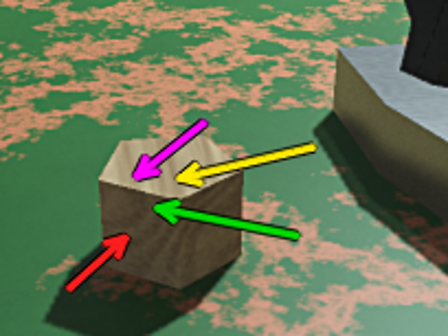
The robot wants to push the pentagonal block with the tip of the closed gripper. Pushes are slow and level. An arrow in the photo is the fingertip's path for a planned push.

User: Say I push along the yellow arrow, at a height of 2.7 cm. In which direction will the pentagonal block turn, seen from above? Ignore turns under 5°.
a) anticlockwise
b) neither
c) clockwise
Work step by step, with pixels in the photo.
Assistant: The push goes from (312, 147) to (180, 178).
In the photo, it goes mostly left.
The center of mass is at (170, 207). Projected to the push's height, it's at (169, 181).
The push's line passes through the center of mass.
Pushing left, through the center of mass, slides it with almost no turn.
Answer: b
